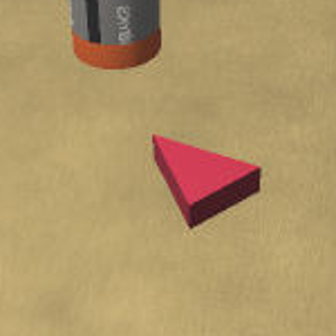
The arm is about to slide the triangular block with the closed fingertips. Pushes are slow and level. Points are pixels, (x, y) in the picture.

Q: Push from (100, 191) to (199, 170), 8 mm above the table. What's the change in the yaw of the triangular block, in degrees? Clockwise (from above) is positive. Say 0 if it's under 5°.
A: 34
